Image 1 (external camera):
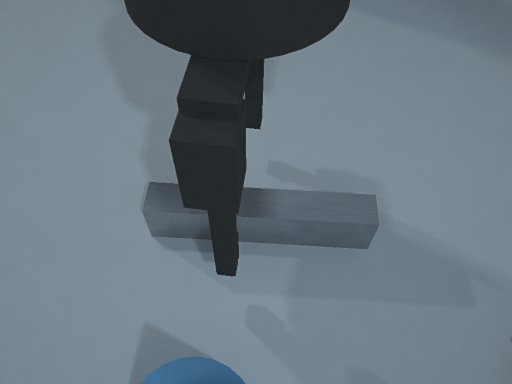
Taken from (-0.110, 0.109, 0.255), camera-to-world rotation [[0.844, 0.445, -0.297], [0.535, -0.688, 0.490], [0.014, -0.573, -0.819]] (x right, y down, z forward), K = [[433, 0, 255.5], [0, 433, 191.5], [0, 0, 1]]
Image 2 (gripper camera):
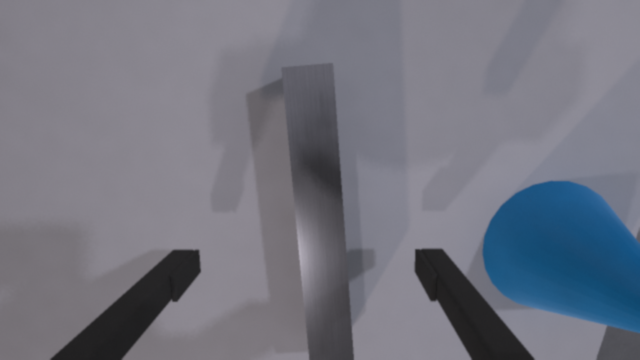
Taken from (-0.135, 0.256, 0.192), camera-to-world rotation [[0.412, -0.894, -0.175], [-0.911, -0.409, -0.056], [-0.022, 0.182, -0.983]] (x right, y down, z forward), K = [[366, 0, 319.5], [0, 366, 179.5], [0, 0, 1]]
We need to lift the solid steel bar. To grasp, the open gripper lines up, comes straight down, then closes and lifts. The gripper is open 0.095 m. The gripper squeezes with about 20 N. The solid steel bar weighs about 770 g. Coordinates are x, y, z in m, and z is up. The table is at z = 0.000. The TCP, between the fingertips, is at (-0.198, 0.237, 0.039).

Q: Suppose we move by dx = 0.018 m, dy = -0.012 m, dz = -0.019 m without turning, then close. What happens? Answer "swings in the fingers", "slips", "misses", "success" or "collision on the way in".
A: success

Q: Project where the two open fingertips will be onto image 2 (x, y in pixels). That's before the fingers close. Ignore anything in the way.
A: (249, 224) and (444, 222)

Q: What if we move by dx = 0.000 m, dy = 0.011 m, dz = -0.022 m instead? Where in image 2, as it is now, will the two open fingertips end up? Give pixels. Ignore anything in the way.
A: (194, 234) and (383, 233)
